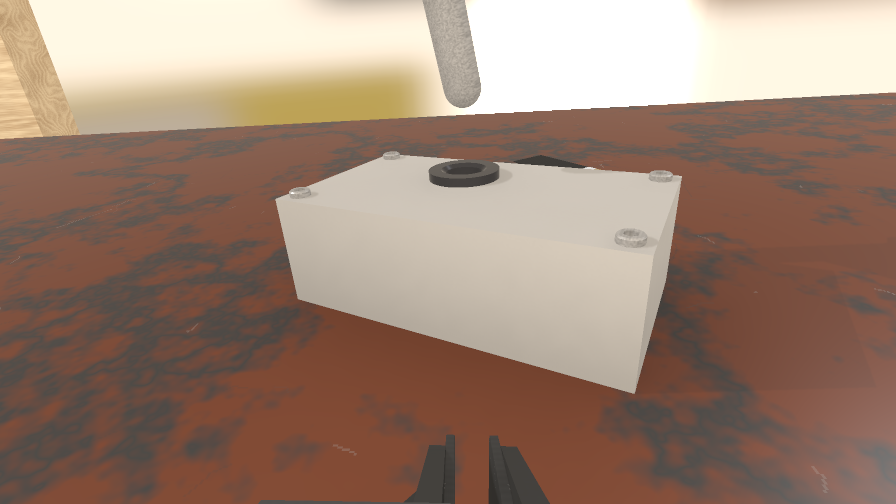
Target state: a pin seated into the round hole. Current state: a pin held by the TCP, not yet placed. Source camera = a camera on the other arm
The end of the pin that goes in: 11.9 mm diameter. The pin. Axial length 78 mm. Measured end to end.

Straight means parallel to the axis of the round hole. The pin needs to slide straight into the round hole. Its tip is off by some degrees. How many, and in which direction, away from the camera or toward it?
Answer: 6 degrees, away from the camera.

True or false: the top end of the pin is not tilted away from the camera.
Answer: True

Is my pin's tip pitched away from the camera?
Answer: Yes.

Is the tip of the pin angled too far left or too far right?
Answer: Too far right

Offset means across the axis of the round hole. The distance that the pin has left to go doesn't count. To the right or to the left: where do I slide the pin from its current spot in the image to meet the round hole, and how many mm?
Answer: To the left, 2 mm

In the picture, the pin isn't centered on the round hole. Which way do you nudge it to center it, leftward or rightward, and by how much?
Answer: Leftward, 2 mm
